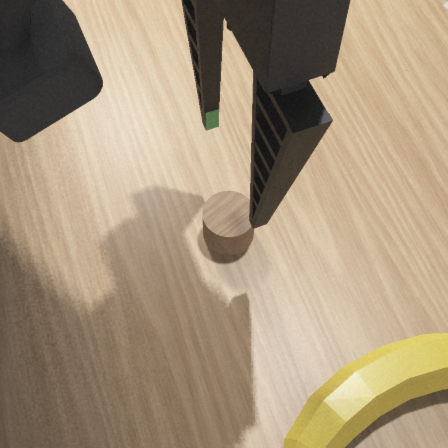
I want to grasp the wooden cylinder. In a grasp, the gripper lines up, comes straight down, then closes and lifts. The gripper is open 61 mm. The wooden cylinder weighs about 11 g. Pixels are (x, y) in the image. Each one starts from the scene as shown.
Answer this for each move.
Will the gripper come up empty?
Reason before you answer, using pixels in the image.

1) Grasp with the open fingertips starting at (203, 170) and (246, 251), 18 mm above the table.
Way in: clear.
The fingers overlap it by 6 mm from their tips.
Width at the pads: 31 mm
Once gripped, the pads press on it head-on.
Weight: about 11 g
Center of mass: (228, 223), 0 mm horizontally from the middle of where it's gripped
The pads can hold that.
Answer: No

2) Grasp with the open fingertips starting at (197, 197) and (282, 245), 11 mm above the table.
Way in: clear.
The fingers overlap it by 13 mm from their tips.
Width at the pads: 30 mm
Once gripped, the pads press on it about 10° from head-on.
Weight: about 11 g
Center of mass: (228, 223), 6 mm horizontally from the middle of where it's gripped
The pads can hold that.
Answer: No

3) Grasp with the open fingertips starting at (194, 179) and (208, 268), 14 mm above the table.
Way in: clear.
The fingers overlap it by 10 mm from their tips.
They only catch its edge, so the first finger pushes it aside.
Answer: Yes
